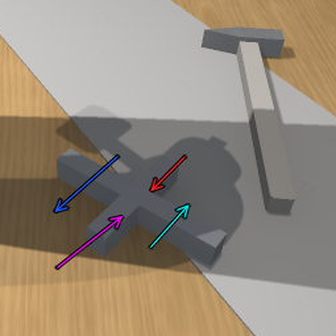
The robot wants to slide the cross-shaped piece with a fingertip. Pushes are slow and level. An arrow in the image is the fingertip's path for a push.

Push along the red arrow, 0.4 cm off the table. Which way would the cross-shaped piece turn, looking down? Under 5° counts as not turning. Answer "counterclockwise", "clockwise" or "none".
none
